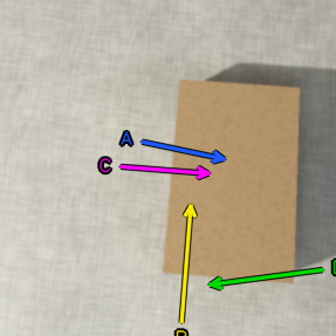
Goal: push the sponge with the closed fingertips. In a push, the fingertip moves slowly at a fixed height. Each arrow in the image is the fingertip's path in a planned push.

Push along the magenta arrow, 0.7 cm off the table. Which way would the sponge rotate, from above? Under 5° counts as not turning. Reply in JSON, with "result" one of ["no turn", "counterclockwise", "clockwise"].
{"result": "no turn"}
